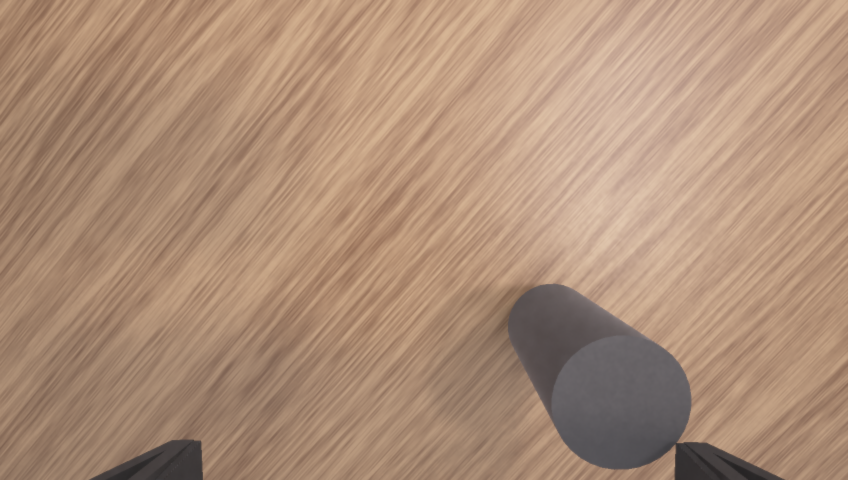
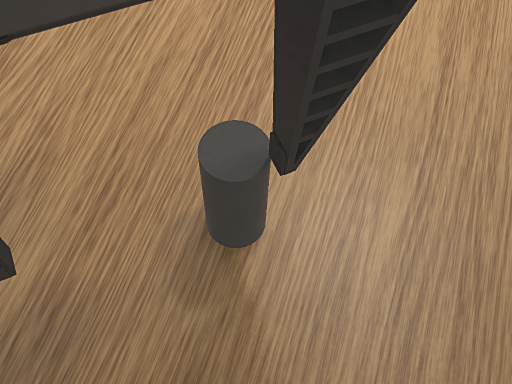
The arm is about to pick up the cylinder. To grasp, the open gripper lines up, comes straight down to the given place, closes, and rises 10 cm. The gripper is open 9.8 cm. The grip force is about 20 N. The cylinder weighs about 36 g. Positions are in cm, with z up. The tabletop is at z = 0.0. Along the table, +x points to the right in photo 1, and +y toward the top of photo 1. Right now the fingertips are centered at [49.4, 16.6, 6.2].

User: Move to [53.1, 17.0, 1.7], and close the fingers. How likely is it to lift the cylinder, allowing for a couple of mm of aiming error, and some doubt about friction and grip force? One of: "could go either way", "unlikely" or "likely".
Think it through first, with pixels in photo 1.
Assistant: Open fingertips: [394, 368] and [724, 369]
Their height above the table: 1.7 cm
Way in: clear.
The fingers overlap it by 4.5 cm from their tips.
Width at the pads: 2.7 cm
Once gripped, the pads press on it about 20° from head-on.
Weight: about 36 g
Center of mass: [578, 356], 0.9 cm horizontally from the middle of where it's gripped
The pads can hold that.
Answer: likely
